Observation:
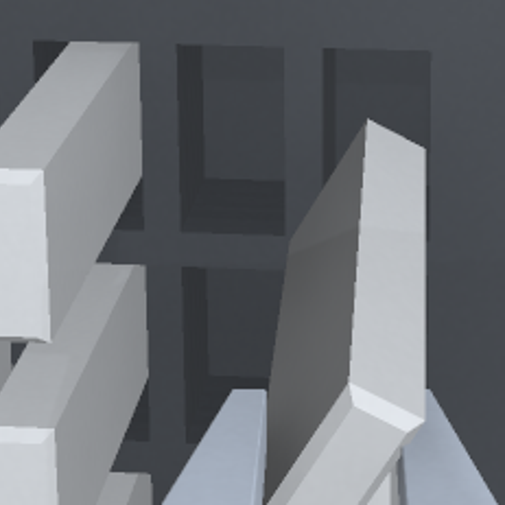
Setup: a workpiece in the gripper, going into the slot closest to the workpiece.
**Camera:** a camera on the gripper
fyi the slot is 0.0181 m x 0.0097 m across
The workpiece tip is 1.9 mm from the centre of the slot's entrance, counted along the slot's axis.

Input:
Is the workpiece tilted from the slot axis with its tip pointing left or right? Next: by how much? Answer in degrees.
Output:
4° left

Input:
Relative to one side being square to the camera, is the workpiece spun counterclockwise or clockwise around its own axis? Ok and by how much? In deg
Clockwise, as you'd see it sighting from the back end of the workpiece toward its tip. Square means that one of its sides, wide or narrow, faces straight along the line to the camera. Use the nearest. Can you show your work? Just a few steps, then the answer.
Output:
Across its tip, its midline runs from [337, 180] to [377, 200]
Square to the camera, that would run from [334, 188] to [379, 192]
So it's rolled about 25° clockwise
Answer: 25° clockwise

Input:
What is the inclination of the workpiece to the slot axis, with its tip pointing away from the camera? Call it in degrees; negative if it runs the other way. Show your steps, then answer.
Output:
Tip at [357, 190]
30 mm back along its center line: [341, 394]
If it were straight, that would be at [323, 349]
The difference has a component of 42.2 px farther from the camera
At about 12.52 px/mm, that's 42.2 / 12.52 = 3.4 mm
Its back end leans asin(3.4 / 30) = 7° that way, so its tip points closer to the camera
Answer: -7

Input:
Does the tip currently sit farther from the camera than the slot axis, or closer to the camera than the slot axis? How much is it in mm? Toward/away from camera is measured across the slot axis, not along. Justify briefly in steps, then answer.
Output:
Tip at [357, 190], slot at [376, 145]
Gap along the axis ≈ 1.9 mm
Pushed straight in, it lands at [358, 182]
Its miss has a component of 39.8 px farther from the camera
Scale that way ≈ 10.39 px/mm
Offset = 39.8 / 10.39 = 3.8 mm
Answer: 3.8 mm farther

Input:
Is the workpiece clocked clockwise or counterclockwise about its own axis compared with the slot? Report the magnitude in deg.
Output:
30° clockwise

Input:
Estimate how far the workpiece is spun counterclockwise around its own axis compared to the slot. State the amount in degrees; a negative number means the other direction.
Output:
-30

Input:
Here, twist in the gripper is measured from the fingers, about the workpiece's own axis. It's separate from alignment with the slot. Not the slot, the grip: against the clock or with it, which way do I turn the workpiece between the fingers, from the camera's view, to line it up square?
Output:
against

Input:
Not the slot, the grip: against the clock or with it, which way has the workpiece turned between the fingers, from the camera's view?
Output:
with

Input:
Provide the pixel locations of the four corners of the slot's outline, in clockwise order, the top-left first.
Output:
[322, 48], [431, 50], [429, 241], [322, 237]

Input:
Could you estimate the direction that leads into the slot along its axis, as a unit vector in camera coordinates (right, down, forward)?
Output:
[0.09, -0.22, 0.97]
